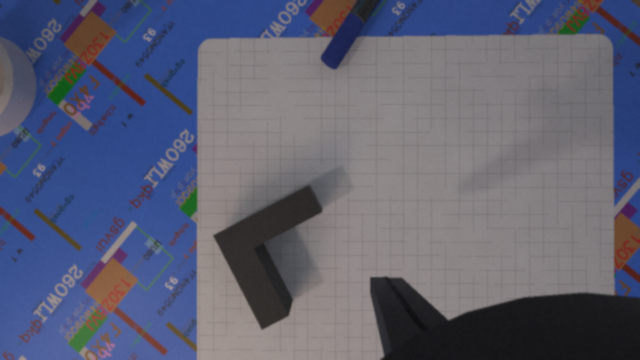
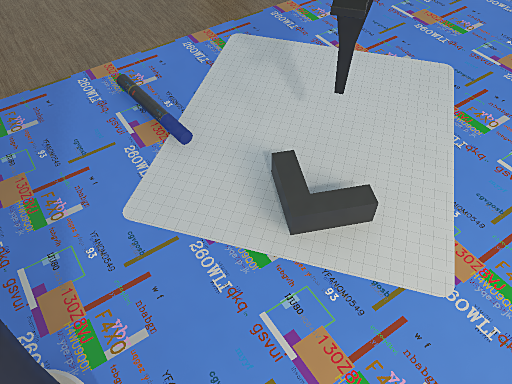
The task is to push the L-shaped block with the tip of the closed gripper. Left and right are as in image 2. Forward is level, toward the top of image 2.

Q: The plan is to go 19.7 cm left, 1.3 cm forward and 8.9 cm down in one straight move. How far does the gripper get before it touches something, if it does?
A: About 16.4 cm
